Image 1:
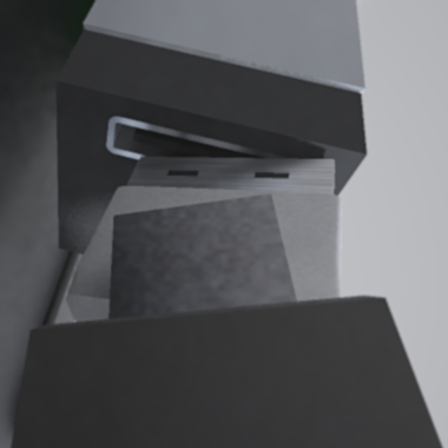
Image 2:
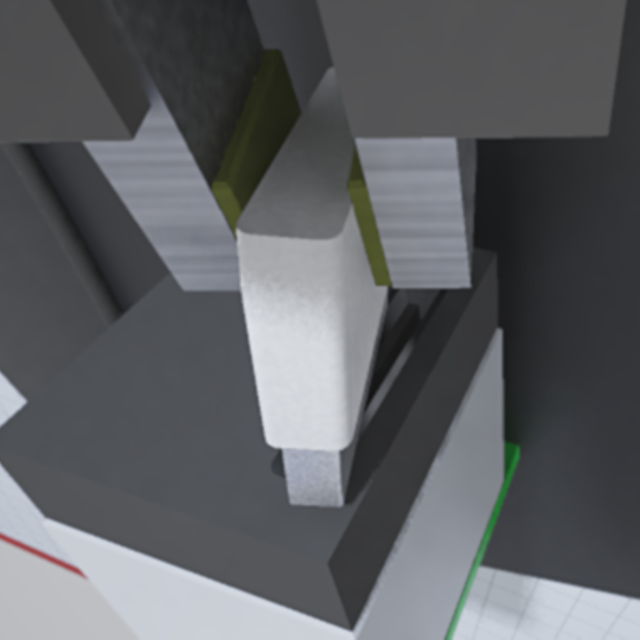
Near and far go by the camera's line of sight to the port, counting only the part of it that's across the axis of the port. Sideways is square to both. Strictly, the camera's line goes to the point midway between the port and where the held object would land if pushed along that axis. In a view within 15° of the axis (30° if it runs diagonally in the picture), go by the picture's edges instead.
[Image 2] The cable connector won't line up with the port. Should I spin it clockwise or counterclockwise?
Spin it 18° clockwise.

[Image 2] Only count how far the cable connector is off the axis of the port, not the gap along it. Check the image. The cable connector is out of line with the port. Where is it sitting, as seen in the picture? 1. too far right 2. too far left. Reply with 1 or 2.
2

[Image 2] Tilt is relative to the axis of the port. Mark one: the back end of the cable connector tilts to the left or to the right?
right

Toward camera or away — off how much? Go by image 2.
4 mm toward the camera.
